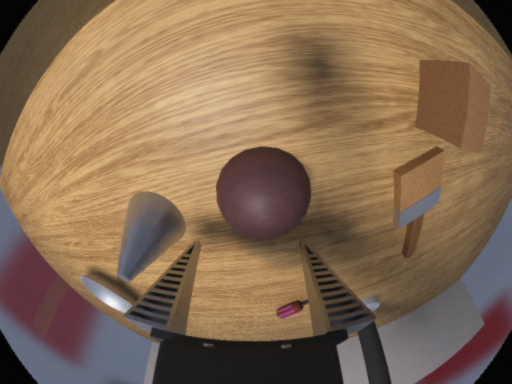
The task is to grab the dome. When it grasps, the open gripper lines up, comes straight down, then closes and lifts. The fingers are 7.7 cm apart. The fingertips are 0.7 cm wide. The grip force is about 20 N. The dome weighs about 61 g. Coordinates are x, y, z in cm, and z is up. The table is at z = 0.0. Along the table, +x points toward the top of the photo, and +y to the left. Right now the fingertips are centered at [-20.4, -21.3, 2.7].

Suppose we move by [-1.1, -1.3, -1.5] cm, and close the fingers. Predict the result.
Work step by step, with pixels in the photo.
Open fingertips: [221, 239] and [308, 238]
Their height above the table: 1.2 cm
Way in: clear.
Between the pads: nothing. They close 0.3 cm to the side of it.
Answer: The fingers miss it, and close on air.
